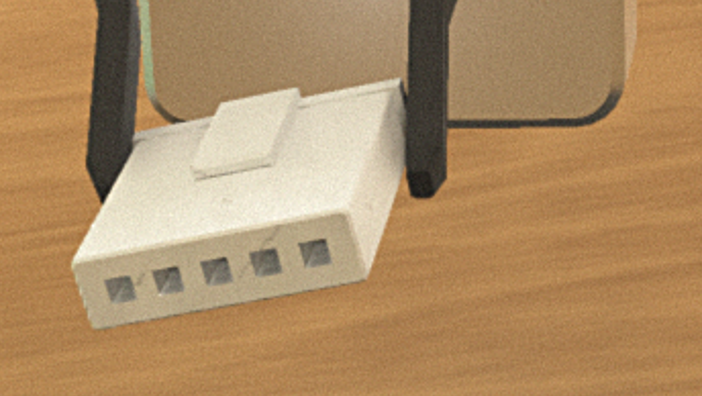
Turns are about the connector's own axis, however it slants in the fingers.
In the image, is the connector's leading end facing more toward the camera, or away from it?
Toward

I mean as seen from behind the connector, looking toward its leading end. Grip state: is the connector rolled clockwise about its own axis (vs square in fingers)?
Yes

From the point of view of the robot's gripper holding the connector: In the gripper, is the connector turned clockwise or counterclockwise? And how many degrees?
10 deg clockwise
